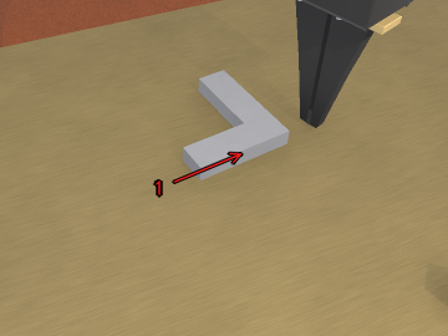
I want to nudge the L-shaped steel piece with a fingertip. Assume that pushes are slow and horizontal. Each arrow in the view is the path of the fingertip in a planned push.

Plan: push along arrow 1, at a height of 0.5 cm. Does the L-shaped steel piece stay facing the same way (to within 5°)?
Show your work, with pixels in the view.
The push goes from (174, 182) to (240, 154).
In the view, it goes mostly right.
The center of mass is at (234, 124).
The push's line passes below the center of mass.
Pushing right, below the center of mass, turns it counterclockwise.
Answer: No
